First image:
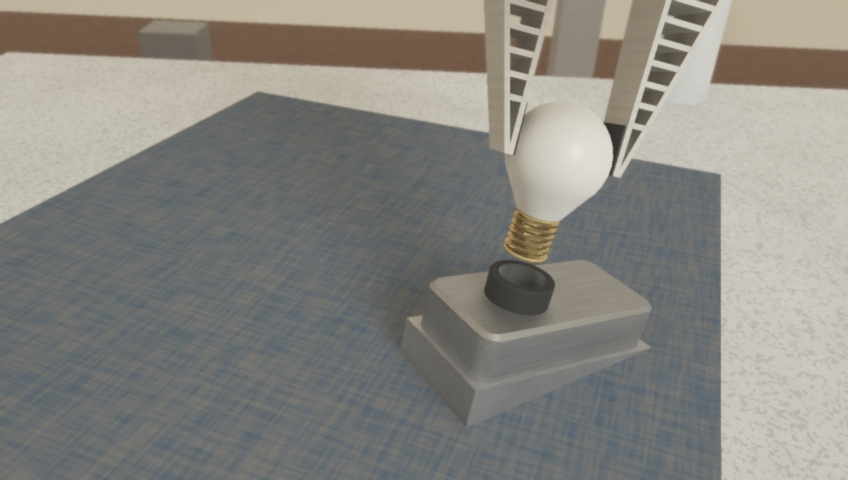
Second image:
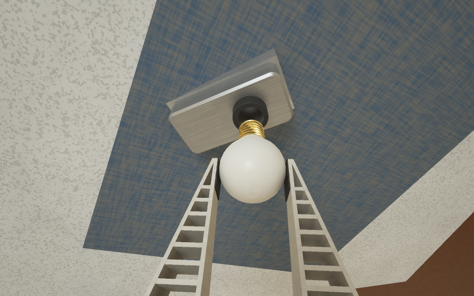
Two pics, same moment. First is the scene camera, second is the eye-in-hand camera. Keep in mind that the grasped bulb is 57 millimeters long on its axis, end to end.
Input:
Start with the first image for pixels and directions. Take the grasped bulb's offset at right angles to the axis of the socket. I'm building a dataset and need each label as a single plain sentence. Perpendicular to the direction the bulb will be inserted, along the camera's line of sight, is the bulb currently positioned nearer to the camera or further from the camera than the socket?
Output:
It is positioned further from the camera.
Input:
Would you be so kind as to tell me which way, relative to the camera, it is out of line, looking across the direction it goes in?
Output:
Away from the camera
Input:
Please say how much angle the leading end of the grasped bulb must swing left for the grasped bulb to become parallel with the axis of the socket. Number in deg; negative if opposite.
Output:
-2
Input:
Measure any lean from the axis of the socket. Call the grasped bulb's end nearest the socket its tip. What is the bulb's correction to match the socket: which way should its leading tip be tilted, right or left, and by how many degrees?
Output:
Right, 2 degrees
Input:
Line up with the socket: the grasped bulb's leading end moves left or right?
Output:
right
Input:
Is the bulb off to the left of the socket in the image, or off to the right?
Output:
It's off to the left.
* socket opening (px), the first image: (522, 275)
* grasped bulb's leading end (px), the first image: (524, 252)
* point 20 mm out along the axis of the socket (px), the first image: (536, 226)
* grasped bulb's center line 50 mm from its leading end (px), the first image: (568, 123)
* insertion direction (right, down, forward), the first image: [-0.19, 0.89, 0.42]
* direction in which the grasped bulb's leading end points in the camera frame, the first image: [-0.24, 0.88, 0.41]
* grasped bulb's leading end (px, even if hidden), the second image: (251, 129)
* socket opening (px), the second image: (250, 118)
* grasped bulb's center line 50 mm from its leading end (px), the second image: (252, 185)
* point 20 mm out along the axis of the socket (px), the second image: (252, 135)
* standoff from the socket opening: 0.78 cm
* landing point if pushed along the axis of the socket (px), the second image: (250, 123)
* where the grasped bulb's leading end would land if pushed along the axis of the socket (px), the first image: (519, 270)
